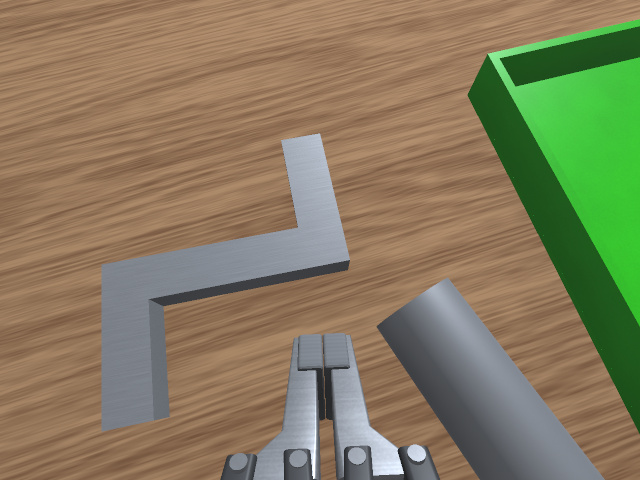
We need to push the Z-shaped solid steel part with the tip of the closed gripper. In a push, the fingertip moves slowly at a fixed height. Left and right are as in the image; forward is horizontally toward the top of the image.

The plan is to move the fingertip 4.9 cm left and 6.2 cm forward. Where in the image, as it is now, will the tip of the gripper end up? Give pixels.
[212, 212]

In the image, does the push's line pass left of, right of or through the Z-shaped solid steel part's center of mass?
Right of it

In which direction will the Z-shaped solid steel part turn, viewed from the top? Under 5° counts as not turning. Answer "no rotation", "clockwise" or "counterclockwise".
counterclockwise
